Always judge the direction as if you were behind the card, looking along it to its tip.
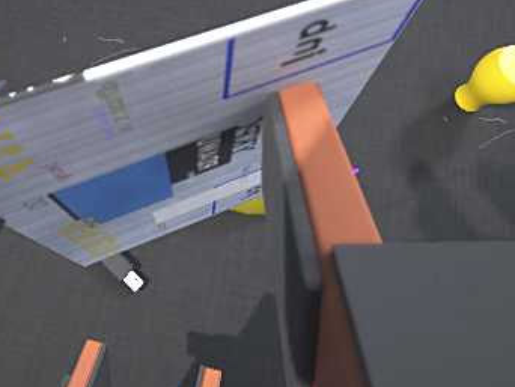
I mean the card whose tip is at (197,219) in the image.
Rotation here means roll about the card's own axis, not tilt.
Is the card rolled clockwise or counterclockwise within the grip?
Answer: Counterclockwise
